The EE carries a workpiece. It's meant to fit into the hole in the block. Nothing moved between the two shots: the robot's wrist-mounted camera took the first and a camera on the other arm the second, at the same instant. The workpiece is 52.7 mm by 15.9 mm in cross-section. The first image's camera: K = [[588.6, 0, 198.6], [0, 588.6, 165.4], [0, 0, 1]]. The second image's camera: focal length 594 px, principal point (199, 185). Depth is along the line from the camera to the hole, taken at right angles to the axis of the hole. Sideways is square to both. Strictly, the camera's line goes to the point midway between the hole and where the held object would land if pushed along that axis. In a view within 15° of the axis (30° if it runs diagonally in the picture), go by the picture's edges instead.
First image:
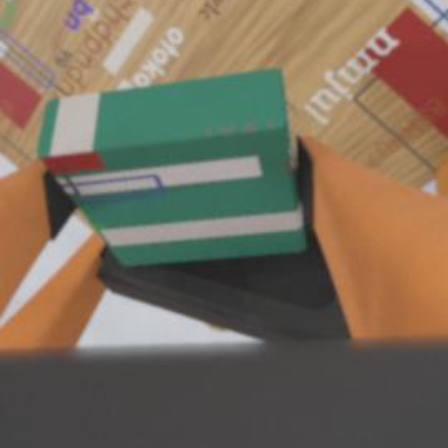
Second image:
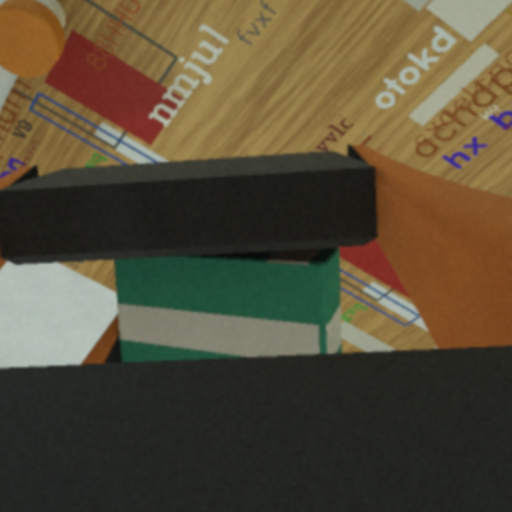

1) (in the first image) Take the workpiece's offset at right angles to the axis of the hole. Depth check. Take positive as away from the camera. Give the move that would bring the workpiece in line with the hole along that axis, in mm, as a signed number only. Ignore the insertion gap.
-5.7
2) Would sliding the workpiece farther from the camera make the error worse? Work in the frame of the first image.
Yes
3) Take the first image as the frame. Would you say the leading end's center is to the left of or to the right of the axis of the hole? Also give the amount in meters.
left, 0.0050 m
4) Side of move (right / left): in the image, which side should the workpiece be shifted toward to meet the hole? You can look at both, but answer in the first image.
Right
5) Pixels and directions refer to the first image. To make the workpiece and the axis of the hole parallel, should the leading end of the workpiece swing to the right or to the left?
right
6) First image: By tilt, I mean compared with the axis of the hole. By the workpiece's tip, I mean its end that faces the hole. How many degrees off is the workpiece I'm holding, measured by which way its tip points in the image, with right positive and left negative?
-2°
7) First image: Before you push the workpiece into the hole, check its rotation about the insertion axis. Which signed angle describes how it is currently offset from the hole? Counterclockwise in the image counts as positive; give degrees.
+21°
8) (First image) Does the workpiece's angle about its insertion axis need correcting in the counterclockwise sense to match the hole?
No.
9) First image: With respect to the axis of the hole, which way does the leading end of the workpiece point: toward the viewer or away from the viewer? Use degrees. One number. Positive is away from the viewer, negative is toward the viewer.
0
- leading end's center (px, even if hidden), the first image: (211, 234)
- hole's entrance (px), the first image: (236, 247)
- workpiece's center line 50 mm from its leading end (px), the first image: (166, 130)
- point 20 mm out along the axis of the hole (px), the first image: (222, 214)
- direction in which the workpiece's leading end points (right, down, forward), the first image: [0.21, 0.54, 0.81]
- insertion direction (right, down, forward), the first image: [0.24, 0.53, 0.81]
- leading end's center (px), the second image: (222, 248)
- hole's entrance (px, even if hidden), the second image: (189, 238)
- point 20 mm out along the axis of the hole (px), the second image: (195, 319)
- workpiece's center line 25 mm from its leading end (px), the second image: (227, 347)
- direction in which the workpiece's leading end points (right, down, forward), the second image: [-0.05, -0.99, -0.14]
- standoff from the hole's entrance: 0.0030 m
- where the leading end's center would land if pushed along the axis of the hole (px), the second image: (221, 235)
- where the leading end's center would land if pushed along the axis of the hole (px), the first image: (213, 238)
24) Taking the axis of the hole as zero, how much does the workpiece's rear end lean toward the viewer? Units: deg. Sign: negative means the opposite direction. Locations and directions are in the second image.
-1
